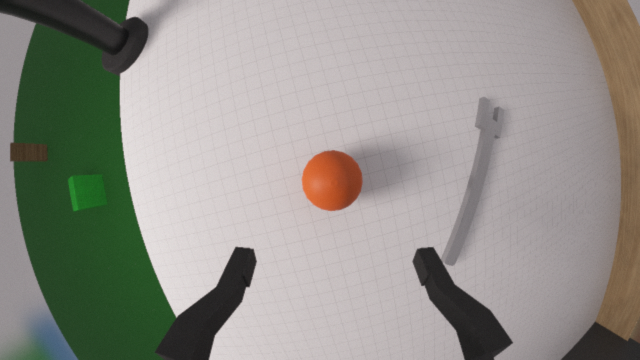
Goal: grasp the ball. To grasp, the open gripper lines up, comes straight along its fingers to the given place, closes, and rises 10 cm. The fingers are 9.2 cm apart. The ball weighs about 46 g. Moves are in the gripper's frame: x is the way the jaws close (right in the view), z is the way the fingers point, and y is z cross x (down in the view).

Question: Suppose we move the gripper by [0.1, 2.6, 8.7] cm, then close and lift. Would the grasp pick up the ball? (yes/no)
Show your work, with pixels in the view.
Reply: Open fingertips: [282, 206] and [380, 207]
Their height above the table: 1.5 cm
Way in: clear.
The fingers overlap it by 1.4 cm from their tips.
They meet a corner or a slope.
That's too steep for friction to hold.
Answer: no

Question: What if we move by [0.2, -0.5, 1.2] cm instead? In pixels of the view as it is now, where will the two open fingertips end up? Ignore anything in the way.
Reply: [262, 235] and [414, 235]

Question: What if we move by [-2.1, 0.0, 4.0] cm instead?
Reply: [239, 212] and [368, 215]
